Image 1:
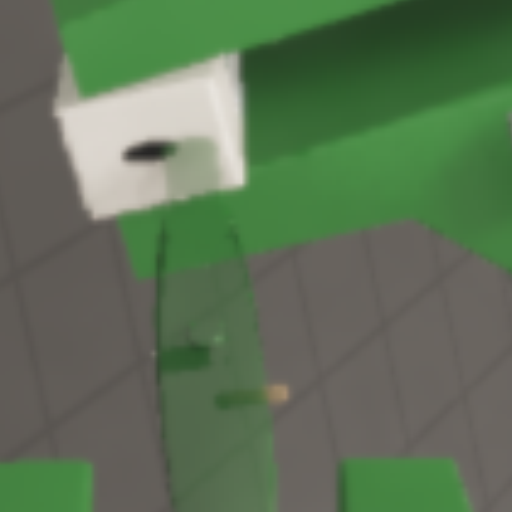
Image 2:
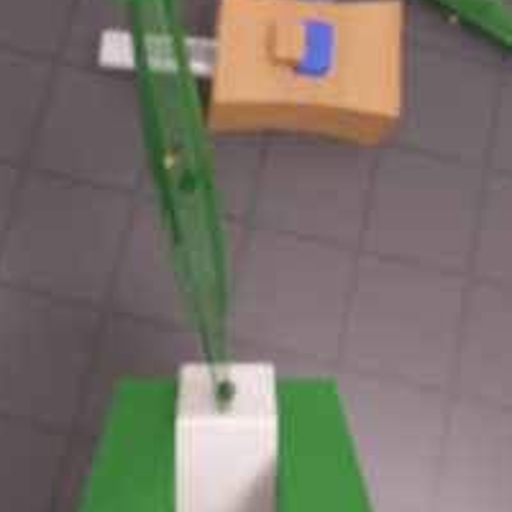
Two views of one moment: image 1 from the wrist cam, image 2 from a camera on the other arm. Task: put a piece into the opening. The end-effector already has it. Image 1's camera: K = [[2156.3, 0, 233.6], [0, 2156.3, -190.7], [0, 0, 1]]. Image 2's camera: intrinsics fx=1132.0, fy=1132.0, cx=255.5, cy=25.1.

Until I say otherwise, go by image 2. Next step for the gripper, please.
Swing the piece's back end 10° to the right, pivoting on its tip. Roll it 8° anticlockwise, as seen from its back end. Shift the piece 2.7 mm away from the viewer. Then push it straight in.
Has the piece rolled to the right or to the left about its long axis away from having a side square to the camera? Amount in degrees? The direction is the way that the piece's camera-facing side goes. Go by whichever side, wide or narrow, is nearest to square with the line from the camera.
Hard to tell from this view: somewhere between 26° left and 3° right. A closer look or another angle would help.
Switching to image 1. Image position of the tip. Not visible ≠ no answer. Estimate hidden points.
[190, 145]
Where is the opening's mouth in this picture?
[149, 151]
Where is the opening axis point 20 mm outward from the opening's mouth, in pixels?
[141, 321]
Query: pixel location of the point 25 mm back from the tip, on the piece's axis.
[216, 425]
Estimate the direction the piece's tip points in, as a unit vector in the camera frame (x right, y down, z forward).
[-0.08, -0.49, 0.87]
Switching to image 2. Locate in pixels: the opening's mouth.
[226, 390]
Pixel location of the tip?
[225, 402]
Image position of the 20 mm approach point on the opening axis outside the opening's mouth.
[228, 170]
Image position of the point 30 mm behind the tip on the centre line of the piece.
[162, 65]
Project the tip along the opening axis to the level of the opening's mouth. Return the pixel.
[225, 405]
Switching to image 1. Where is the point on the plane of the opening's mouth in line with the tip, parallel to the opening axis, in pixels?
[190, 143]
